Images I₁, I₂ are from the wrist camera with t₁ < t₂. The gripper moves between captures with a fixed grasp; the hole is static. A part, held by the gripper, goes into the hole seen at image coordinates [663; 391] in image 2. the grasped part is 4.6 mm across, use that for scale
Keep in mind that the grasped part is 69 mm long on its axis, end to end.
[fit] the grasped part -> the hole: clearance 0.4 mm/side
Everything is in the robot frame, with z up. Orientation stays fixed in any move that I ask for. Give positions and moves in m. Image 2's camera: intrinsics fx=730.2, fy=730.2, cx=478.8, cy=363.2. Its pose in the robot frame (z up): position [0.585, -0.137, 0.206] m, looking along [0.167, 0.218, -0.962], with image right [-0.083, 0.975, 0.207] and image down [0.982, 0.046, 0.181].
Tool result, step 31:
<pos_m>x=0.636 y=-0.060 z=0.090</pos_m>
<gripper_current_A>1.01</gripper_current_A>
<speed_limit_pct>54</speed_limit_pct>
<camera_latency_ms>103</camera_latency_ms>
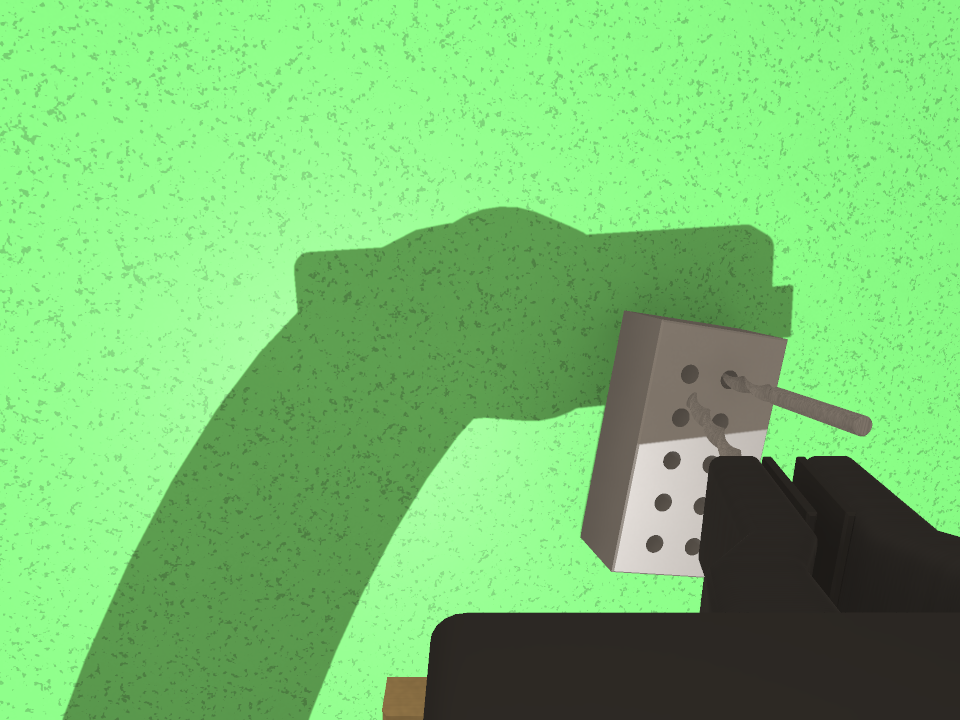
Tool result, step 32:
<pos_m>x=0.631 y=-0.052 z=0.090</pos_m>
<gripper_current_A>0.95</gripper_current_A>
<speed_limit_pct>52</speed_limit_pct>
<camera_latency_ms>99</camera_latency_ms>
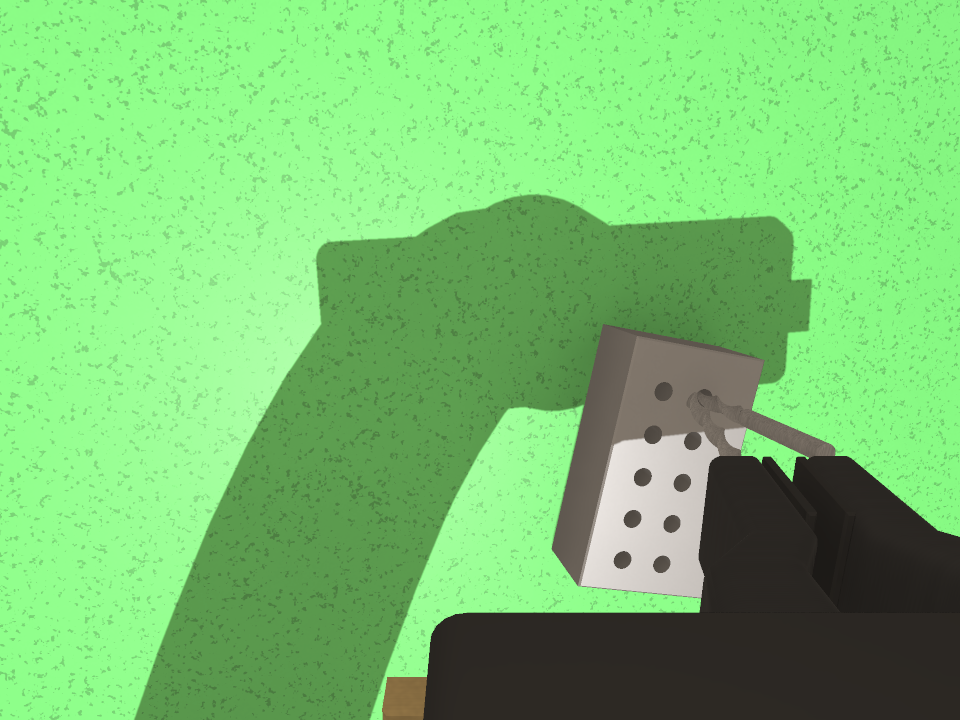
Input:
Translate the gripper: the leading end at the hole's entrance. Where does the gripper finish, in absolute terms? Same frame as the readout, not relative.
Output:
x=0.631 y=-0.055 z=0.080
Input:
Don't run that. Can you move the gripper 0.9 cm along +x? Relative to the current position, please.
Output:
x=0.009 y=0.000 z=0.000
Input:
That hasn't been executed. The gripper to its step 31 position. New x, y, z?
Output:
x=0.636 y=-0.060 z=0.090
